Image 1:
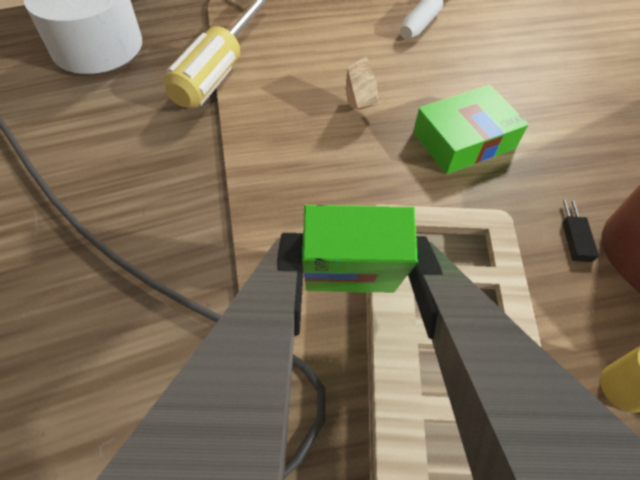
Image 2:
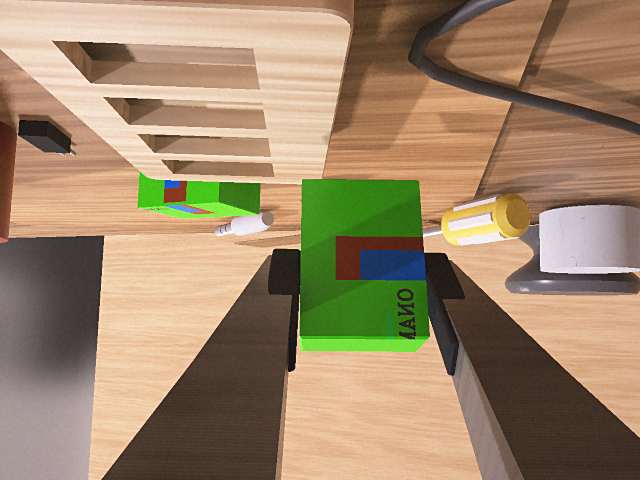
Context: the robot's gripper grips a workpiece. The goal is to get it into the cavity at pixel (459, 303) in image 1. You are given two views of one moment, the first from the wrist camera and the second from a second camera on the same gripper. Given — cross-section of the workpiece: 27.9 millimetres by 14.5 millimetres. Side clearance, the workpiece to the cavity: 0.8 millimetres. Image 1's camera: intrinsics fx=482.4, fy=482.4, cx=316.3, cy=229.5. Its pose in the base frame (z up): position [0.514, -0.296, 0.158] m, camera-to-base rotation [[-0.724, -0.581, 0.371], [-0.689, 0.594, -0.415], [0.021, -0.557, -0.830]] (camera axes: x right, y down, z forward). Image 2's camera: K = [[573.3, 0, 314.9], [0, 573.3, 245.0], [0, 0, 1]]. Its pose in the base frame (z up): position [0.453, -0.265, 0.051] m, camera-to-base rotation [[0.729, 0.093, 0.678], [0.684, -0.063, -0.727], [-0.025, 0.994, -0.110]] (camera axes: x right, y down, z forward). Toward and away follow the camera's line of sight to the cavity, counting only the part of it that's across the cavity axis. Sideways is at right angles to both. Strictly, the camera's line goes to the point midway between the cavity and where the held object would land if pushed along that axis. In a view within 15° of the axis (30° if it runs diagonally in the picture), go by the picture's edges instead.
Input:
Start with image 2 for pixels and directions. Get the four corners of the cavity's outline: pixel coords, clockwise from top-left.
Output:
[136, 133], [268, 138], [271, 156], [154, 153]

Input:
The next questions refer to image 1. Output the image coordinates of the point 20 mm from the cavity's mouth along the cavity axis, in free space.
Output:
[477, 274]

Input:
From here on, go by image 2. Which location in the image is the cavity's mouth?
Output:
[208, 146]

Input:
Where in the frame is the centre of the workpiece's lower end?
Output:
[357, 192]

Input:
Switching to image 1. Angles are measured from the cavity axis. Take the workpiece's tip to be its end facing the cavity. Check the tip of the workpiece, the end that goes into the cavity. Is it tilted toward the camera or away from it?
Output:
Away from it

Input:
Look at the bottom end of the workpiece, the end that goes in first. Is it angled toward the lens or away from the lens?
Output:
away

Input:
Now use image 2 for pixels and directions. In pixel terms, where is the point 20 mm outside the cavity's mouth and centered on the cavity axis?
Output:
[204, 228]

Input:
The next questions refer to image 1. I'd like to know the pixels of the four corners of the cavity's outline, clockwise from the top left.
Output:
[412, 279], [499, 283], [508, 328], [416, 324]

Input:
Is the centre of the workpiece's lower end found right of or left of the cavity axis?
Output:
left

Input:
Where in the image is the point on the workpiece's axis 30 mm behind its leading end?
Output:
[357, 242]

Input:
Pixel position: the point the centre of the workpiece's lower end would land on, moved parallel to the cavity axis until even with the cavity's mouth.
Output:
[347, 282]

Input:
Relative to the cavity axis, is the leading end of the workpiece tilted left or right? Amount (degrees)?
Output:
left, 5 degrees

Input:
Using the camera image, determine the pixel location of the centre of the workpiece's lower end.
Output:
[349, 270]

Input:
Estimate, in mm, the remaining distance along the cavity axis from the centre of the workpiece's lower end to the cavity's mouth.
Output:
8.9 mm

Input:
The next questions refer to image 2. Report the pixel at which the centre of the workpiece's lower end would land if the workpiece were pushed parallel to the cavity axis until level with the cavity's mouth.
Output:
[358, 157]

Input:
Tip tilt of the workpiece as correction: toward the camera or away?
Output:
As correction, the tip should be tilted 15° toward the camera.

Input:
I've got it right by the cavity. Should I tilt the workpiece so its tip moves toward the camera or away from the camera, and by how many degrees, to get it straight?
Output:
Tip toward the camera, 15°

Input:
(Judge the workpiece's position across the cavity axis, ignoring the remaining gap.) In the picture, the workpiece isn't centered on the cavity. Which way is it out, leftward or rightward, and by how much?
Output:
Rightward, 36.9 mm

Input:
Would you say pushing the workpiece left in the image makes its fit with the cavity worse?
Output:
No
